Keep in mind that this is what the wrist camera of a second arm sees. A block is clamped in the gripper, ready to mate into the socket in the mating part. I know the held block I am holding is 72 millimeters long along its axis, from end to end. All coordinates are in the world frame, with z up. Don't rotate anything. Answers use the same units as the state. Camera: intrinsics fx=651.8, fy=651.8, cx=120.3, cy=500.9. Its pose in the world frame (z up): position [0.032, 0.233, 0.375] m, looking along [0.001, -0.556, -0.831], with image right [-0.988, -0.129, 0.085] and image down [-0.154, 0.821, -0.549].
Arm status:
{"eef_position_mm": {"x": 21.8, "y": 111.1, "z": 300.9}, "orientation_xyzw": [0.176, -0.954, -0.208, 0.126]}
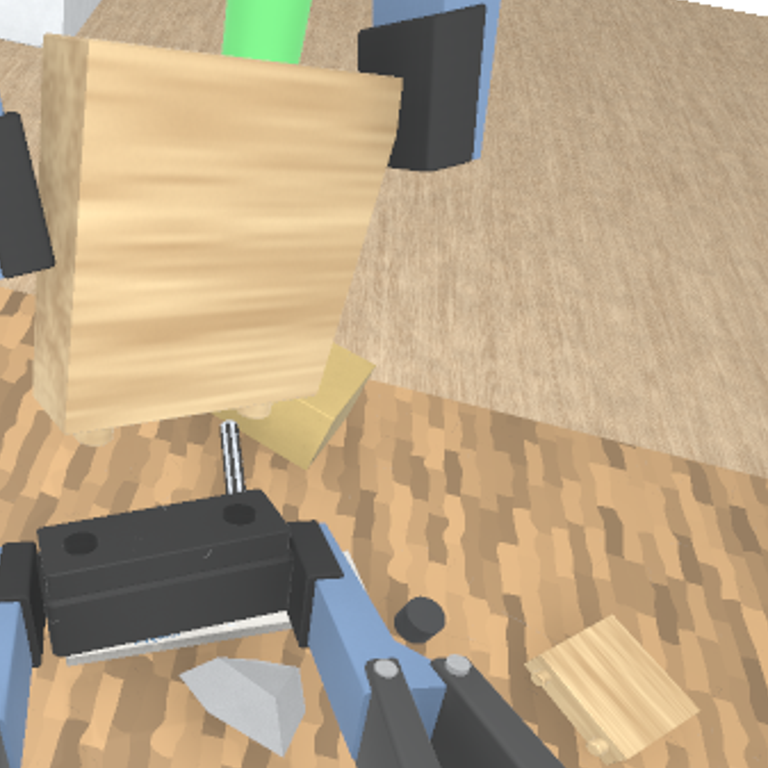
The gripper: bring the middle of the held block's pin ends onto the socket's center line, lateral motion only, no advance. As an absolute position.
{"x": 26.6, "y": 109.0, "z": 299.1}

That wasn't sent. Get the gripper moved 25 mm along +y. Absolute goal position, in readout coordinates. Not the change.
{"x": 21.8, "y": 136.1, "z": 300.9}
